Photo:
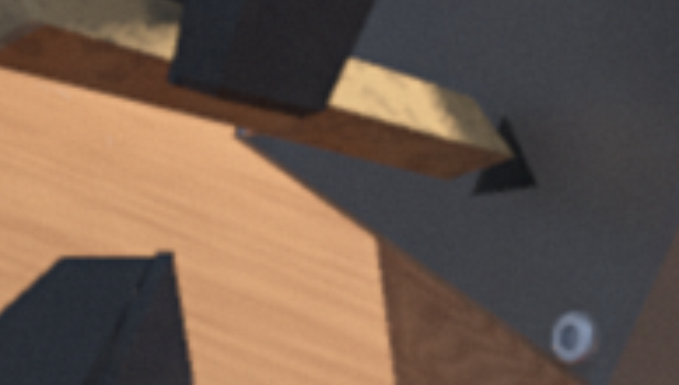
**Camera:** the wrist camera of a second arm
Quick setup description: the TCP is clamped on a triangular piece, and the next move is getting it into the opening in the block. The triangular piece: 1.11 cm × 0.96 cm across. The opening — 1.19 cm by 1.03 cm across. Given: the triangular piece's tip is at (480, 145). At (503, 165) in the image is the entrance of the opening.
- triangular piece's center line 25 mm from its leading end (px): (340, 105)
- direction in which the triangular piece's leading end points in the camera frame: [0.60, 0.08, 0.79]
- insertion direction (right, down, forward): [0.65, 0.06, 0.76]
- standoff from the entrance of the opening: 2.2 mm
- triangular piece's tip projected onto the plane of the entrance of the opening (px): (492, 148)
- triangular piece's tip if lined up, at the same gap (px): (492, 162)
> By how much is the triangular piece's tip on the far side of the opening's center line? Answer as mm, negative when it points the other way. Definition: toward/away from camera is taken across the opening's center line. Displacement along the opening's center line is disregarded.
2.6
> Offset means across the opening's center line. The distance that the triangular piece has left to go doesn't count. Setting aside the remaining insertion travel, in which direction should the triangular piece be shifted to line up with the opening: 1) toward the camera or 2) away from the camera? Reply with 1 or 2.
1
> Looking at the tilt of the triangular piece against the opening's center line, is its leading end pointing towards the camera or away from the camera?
away
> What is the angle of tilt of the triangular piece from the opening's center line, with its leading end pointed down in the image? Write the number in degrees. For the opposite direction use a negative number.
2
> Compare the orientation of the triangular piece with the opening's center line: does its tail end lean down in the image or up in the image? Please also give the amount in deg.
2° up
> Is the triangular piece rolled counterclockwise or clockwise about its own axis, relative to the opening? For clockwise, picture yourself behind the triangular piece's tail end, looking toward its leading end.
counterclockwise
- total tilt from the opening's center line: 3°
